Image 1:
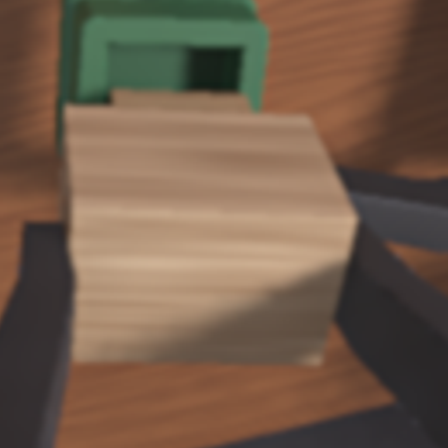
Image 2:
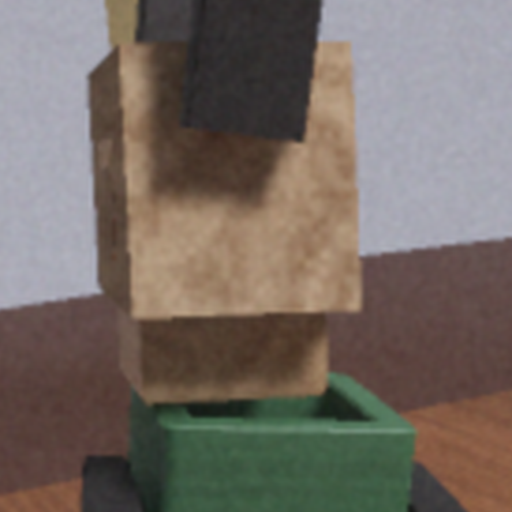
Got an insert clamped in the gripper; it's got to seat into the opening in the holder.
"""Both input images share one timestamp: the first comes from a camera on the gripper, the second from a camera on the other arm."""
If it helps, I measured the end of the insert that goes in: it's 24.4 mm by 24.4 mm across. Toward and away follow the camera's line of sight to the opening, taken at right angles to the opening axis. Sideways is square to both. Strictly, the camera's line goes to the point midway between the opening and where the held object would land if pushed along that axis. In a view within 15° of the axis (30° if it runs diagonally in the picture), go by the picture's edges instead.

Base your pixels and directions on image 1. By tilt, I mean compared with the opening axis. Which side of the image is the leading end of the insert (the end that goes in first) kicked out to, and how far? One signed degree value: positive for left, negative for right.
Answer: -5°
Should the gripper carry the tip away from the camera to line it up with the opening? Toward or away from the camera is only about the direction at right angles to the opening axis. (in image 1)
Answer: no
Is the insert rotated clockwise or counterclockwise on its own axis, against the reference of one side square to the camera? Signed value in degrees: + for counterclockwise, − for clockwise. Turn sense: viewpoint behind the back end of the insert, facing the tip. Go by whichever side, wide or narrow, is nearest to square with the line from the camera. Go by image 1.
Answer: -18
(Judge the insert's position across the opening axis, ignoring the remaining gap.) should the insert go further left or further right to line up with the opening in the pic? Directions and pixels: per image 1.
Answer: further right
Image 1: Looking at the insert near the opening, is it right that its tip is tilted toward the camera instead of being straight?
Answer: Yes
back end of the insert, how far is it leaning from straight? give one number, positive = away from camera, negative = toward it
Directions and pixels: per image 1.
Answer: +2°
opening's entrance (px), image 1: [170, 110]
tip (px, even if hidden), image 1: [172, 149]
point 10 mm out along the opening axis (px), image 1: [181, 132]
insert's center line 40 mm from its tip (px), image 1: [202, 275]
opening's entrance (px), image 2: [265, 396]
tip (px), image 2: [217, 384]
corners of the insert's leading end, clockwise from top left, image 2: [124, 375], [278, 368], [320, 395], [146, 404]
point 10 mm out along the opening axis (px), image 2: [270, 325]
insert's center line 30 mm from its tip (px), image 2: [210, 164]
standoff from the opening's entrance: 2 mm
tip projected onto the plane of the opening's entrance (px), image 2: [217, 396]
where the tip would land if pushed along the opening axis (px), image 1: [170, 145]
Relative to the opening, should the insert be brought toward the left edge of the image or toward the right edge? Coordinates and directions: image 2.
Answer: It should be brought toward the right edge.
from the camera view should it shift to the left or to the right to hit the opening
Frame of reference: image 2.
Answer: to the right
